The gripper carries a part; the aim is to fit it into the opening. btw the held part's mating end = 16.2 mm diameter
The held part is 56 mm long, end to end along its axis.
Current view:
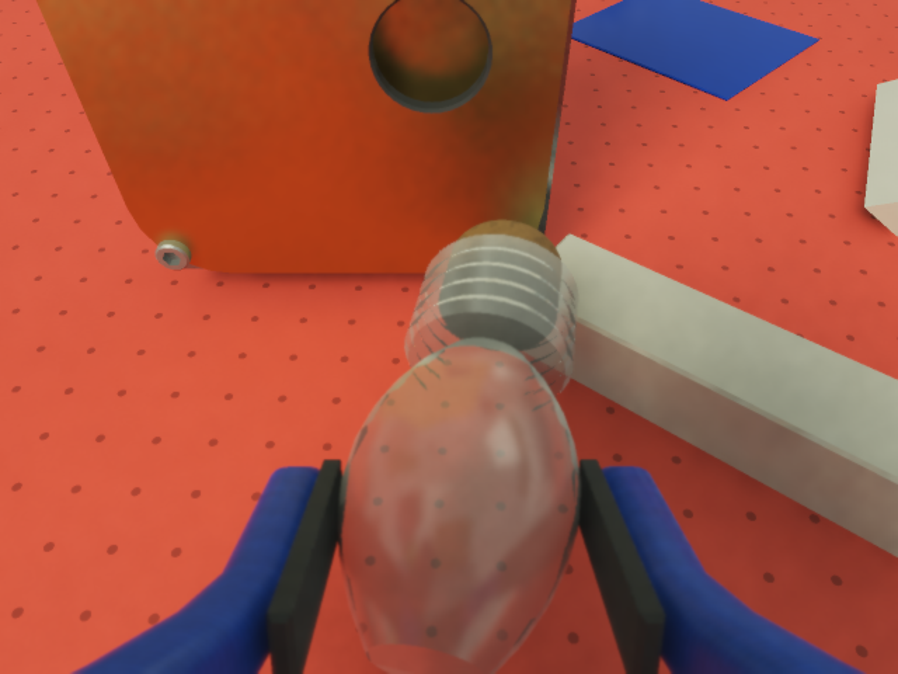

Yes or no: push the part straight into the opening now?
No. Tilt the part's back end 11° right, pivoting on its tip. Shift the part 10.2 mm left and 18.6 mm closer to the camera. Then guide it straight in.

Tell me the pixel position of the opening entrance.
[430, 56]

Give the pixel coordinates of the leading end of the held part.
[506, 262]

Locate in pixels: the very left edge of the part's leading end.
[454, 258]

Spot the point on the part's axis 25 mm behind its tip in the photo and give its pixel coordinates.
[479, 398]

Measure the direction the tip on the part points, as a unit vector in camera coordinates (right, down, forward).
[0.19, -0.73, 0.66]

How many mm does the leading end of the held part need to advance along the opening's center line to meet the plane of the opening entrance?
27.0 mm

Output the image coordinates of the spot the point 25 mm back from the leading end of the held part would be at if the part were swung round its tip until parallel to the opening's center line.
[518, 400]

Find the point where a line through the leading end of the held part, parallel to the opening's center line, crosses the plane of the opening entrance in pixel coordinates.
[497, 159]
